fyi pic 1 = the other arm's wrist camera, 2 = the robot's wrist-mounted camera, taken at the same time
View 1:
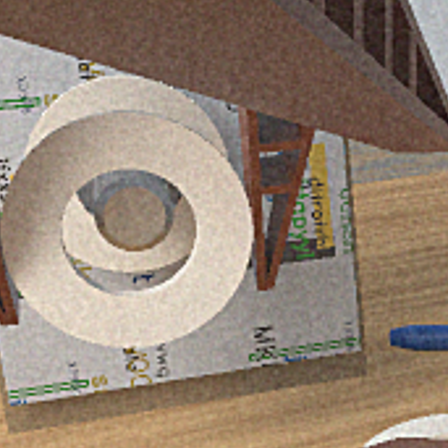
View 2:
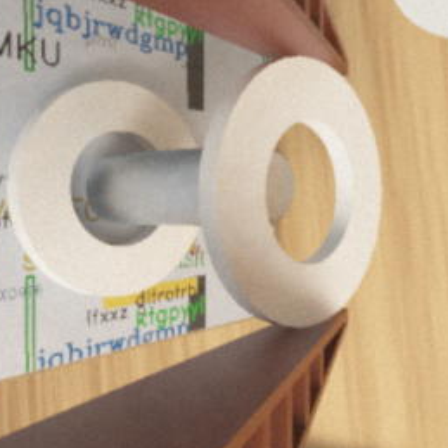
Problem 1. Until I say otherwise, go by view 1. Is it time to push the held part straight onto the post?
Yes. It's lined up and straight, so slide it straight on.
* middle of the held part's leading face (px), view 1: (130, 229)
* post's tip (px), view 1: (134, 216)
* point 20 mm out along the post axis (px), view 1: (137, 237)
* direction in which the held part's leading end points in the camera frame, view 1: [-0.30, -0.29, 0.91]
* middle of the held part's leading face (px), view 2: (296, 192)
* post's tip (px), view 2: (274, 185)
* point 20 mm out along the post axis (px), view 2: (355, 184)
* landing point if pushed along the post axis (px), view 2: (279, 192)
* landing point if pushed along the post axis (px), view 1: (129, 225)

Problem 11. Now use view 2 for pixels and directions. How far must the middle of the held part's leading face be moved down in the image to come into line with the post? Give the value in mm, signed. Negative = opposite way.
-1.4

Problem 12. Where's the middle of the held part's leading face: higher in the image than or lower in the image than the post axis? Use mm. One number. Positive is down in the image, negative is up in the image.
1.4
